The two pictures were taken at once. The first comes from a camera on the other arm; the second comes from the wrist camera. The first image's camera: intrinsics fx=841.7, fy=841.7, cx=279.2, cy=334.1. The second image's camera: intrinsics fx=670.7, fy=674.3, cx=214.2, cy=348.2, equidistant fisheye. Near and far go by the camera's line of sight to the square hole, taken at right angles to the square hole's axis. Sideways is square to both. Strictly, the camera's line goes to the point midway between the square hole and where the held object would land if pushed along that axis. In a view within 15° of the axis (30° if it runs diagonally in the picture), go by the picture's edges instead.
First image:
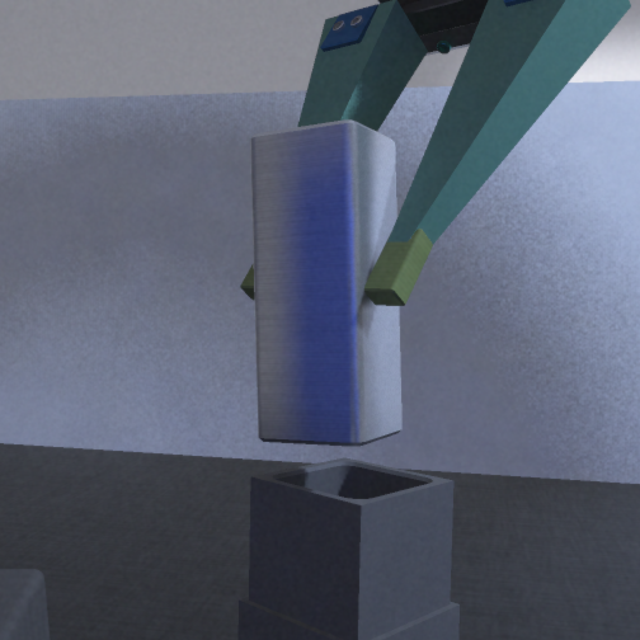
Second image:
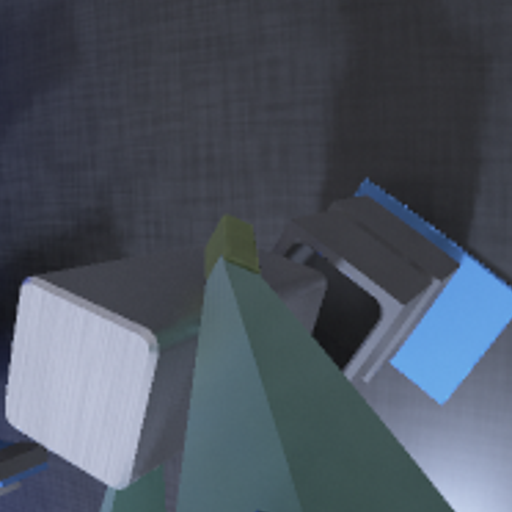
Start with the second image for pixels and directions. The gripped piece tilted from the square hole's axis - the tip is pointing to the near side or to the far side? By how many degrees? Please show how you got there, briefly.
If it were straight, the gripped piece would be seen about 30° from end-on
It's seen about 27° from end-on
Its back end leans 30 - 27 = 3° to the near side, so its tip points to the far side
Final answer: 3 degrees to the far side
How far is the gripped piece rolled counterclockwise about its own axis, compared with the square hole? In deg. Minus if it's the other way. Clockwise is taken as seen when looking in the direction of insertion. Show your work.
Across its tip, its midline runs from (250, 354) to (278, 258)
Matched to the square hole, that would run from (238, 347) to (291, 265)
So it's rolled about 16° counterclockwise
Final answer: 16
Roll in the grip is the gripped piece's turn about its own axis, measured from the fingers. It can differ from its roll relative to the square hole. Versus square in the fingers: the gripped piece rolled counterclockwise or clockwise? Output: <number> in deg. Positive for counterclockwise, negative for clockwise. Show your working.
Across its tip, its midline runs from (250, 354) to (278, 258)
Square in the fingers, that would run from (238, 347) to (291, 265)
So it's rolled about 16° counterclockwise
Final answer: 16
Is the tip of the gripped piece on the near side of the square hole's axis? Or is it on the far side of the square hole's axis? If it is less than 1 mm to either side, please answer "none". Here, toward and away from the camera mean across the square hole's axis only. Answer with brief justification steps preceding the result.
The second image: tip at (264, 307), square hole at (310, 317)
The first image: tip at (331, 436), square hole at (352, 478)
Let g be the gap along the axis, d the offset away from the second image's camera, and s the offset downward in the second image
s ≈ -8.3 mm
In the second image it looks 9.8 mm out along the axis: 0.45 g + 0.89 d + 0.04 s = 9.8
In the first image it looks 11.0 mm out along the axis: 0.97 g - 0.21 d + 0.09 s = 11.0
Solving: g = 13.1 mm, d = 4.7 mm
Final answer: far side
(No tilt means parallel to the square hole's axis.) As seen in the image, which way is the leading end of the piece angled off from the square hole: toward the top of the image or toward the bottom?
bottom
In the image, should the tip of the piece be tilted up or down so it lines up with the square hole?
up
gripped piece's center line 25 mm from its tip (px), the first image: (329, 345)
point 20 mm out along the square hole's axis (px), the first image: (353, 408)
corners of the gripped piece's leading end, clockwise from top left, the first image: (259, 441), (308, 428), (400, 432), (358, 446)
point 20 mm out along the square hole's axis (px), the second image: (280, 334)
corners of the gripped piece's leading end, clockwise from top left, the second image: (232, 241), (326, 277), (295, 375), (207, 335)
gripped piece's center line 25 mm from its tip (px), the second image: (221, 324)
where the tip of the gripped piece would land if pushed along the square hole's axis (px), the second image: (284, 298)
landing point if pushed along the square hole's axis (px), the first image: (330, 484)
